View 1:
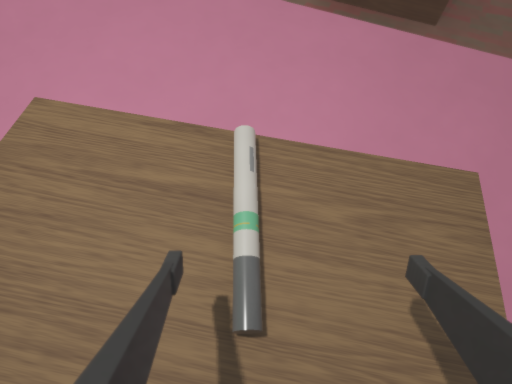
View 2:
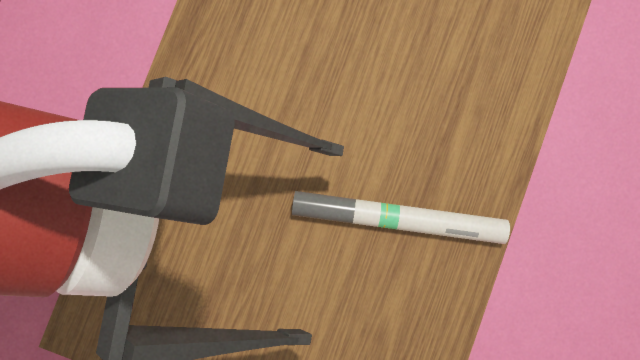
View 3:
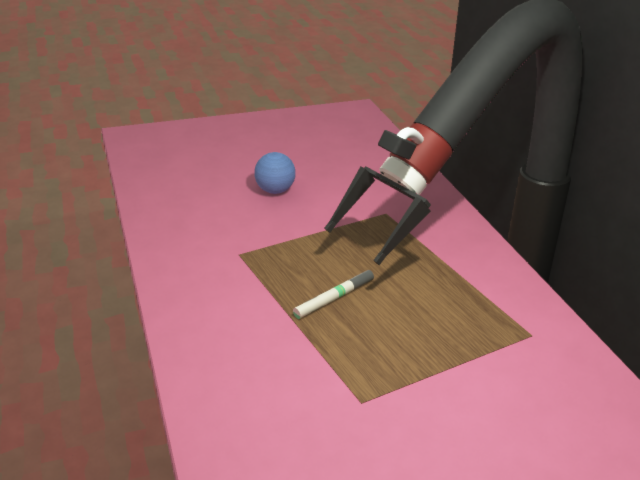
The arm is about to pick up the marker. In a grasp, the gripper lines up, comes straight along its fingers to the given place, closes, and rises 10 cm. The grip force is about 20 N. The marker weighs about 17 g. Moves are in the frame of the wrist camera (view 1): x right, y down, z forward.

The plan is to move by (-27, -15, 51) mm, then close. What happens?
It slips out as the fingers close.
